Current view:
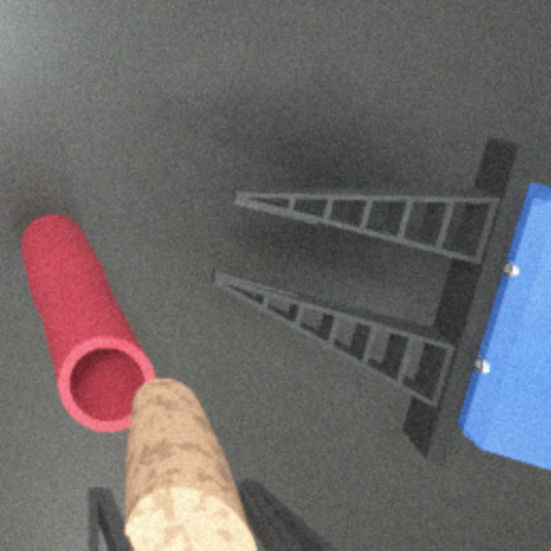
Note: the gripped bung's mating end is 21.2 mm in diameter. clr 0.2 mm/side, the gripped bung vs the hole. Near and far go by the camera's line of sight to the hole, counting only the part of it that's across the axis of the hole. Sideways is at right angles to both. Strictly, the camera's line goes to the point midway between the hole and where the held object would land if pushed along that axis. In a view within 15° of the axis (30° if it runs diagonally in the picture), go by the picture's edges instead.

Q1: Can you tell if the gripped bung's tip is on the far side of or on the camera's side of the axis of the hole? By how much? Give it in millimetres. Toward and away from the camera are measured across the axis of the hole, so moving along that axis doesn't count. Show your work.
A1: Leading end at [167, 412], hole at [107, 384]
Gap along the axis ≈ 21.4 mm
Pushed straight in, it lands at [143, 365]
Its miss has a component of 3.8 px towards the camera
Scale that way ≈ 3.5 px/mm
Offset = 3.8 / 3.5 = 1.1 mm
=> 1.1 mm to the camera's side
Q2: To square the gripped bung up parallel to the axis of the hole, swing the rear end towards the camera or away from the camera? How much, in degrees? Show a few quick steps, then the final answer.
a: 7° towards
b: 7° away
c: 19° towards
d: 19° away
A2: If it were straight, the gripped bung would be seen about 35° from end-on
It's seen about 28° from end-on
Its rear end leans 35 - 28 = 7° towards the camera, so its leading end points away from the camera
=> b
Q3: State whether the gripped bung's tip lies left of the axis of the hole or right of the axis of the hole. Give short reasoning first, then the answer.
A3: Leading end at [167, 412], hole at [107, 384]
Gap along the axis ≈ 21.4 mm
Pushed straight in, it lands at [143, 365]
Its miss has a component of 40.9 px right
Scale that way ≈ 3.5 px/mm
Offset = 40.9 / 3.5 = 11.7 mm
=> right
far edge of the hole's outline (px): [122, 418]
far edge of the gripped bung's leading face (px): [181, 445]
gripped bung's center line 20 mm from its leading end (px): [175, 462]
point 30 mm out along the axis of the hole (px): [135, 457]
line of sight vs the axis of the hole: 32°
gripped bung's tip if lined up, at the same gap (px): [126, 433]
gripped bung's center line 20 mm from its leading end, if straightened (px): [197, 469]
